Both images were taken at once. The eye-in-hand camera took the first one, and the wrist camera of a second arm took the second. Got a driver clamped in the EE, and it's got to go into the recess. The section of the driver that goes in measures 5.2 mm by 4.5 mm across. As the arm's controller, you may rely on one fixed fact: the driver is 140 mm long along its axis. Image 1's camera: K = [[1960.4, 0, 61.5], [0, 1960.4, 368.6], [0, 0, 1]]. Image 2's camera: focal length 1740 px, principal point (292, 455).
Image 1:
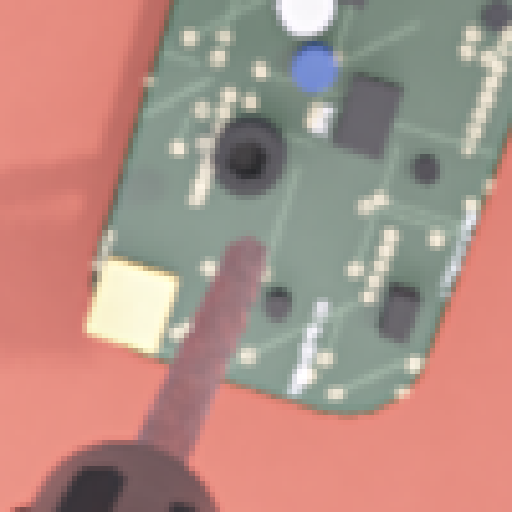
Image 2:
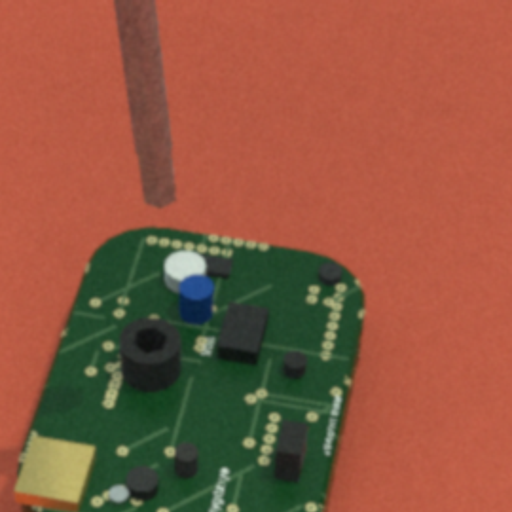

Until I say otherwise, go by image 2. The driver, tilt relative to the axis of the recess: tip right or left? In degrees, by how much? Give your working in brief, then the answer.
Tip at (160, 196)
30 mm back along its center line: (139, 37)
If it were straight, that would be at (157, 27)
The difference has a component of 18.2 px left
At about 7.87 px/mm, that's 18.2 / 7.87 = 2.3 mm
Its back end leans asin(2.3 / 30) = 4° that way, so its tip points right
Answer: 4 deg right
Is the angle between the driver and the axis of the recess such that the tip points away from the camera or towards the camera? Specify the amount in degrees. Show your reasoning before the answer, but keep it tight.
If it were straight, the driver would be seen about 46° from end-on
It's seen about 42° from end-on
Its back end leans 46 - 42 = 4° towards the camera, so its tip points away from the camera
Answer: 4 deg away
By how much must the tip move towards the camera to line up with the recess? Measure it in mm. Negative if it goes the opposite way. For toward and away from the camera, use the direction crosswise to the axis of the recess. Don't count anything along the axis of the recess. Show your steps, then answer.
Tip at (160, 196), recess at (149, 340)
Gap along the axis ≈ 35.6 mm
Pushed straight in, it lands at (162, 359)
Its miss has a component of 19.5 px towards the camera
Scale that way ≈ 4.8 px/mm
Offset = 19.5 / 4.8 = 4.1 mm
Answer: -4.1
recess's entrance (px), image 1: (247, 160)
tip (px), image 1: (248, 255)
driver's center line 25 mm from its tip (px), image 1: (217, 325)
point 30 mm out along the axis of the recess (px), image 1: (236, 209)
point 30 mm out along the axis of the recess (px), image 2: (146, 204)
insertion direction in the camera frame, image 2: [-0.05, 0.60, 0.80]
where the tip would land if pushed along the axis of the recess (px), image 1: (260, 192)
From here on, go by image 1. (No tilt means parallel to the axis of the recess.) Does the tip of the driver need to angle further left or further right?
Further left
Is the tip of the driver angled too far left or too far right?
Too far right
